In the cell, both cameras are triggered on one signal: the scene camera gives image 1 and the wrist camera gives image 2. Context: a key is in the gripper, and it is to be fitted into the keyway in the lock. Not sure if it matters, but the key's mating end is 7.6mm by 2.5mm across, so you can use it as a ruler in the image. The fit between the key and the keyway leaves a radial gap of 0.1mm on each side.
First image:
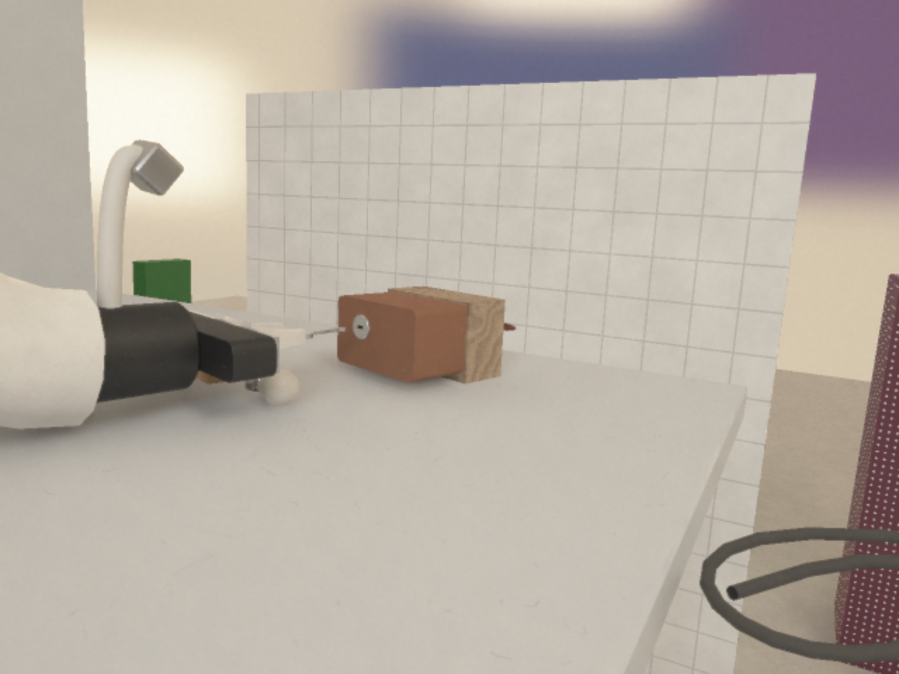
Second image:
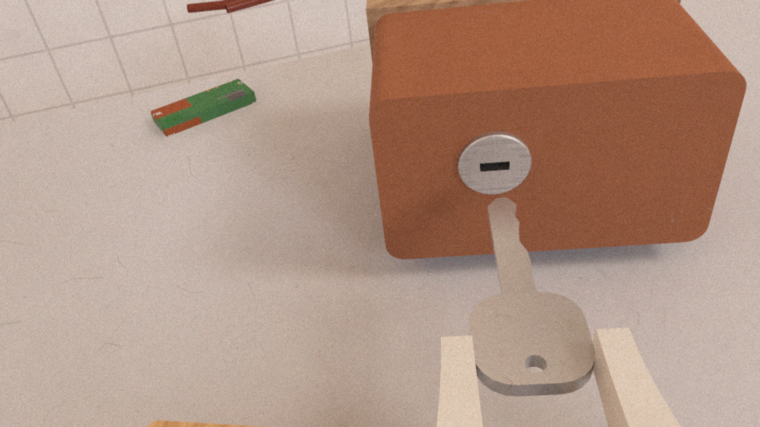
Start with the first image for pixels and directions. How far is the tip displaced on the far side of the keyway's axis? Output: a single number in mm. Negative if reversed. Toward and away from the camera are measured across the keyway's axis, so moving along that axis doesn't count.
0.0
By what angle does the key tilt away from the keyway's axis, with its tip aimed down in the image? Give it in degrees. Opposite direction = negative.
0
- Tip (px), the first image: (344, 328)
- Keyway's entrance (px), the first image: (360, 327)
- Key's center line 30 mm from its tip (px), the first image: (312, 332)
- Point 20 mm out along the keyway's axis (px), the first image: (339, 329)
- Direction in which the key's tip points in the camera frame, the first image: [0.70, -0.10, 0.71]
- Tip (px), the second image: (501, 201)
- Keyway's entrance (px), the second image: (494, 166)
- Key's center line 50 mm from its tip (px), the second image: (534, 364)
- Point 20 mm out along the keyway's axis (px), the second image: (504, 213)
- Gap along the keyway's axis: 15.2 mm
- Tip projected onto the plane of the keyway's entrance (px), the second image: (494, 166)
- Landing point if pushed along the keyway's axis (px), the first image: (360, 327)
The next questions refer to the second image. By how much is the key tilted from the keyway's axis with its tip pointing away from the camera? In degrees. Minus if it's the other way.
0
